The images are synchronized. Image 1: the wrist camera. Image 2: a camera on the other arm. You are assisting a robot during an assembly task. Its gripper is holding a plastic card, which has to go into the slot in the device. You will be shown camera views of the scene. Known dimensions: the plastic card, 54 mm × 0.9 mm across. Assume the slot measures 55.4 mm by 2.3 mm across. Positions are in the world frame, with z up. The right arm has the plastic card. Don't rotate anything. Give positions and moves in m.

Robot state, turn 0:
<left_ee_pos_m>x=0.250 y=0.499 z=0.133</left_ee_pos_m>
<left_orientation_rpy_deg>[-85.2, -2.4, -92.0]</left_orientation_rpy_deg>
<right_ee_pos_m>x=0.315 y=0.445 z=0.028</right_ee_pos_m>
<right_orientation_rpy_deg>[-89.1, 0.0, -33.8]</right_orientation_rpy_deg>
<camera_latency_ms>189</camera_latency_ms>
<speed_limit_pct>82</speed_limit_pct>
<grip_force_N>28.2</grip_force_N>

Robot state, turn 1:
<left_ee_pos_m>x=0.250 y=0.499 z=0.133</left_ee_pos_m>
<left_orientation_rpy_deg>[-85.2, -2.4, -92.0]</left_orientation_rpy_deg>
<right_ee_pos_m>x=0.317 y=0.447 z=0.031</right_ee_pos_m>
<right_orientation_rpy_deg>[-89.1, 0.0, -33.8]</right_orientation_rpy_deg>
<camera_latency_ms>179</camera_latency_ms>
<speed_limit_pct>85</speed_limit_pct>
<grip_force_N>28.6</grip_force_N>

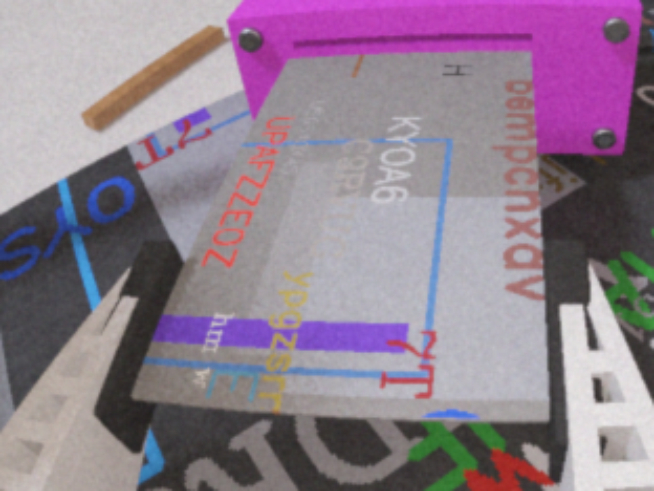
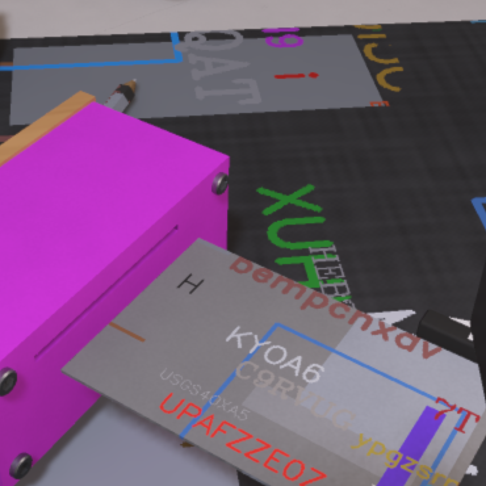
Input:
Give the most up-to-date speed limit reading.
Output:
85%
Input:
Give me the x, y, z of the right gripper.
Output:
x=0.317 y=0.447 z=0.031
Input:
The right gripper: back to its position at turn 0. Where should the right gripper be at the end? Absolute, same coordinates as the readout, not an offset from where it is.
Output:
x=0.315 y=0.445 z=0.028
